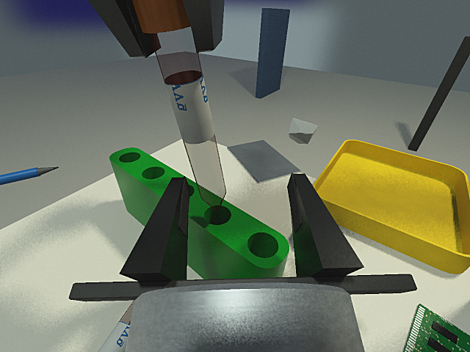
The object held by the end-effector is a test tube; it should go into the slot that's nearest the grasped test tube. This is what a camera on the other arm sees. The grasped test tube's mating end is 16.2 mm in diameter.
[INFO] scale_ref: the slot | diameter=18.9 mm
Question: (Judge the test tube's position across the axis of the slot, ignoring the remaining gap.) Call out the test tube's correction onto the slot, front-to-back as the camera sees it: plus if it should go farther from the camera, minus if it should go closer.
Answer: +3.4 mm
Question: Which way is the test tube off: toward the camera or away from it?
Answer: Toward the camera, 3.4 mm.
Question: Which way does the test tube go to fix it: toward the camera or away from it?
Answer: Away from the camera, 3.4 mm.
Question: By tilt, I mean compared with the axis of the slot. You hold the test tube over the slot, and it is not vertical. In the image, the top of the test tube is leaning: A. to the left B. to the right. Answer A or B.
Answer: A
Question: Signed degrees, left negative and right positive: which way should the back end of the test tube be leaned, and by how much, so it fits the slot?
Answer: +9°
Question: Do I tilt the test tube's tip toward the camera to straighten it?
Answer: Yes.
